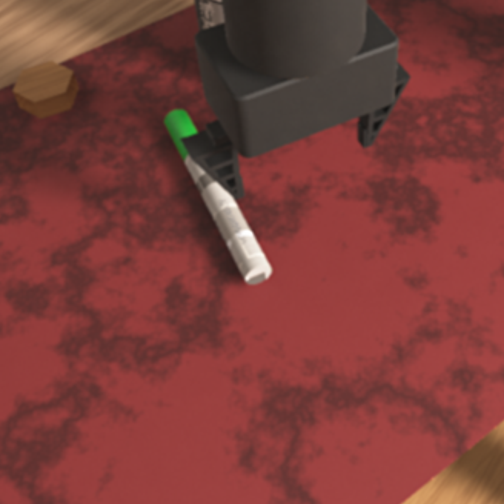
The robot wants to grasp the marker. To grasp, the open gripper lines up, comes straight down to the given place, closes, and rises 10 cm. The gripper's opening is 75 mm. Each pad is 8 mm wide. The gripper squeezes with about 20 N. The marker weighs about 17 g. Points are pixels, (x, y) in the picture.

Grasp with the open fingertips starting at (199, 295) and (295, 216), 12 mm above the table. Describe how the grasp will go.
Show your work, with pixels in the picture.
Way in: clear.
The fingers overlap it by 4 mm from their tips.
They meet a corner or a slope.
That's too steep for friction to hold.
Answer: It slips out of the fingers as they lift.
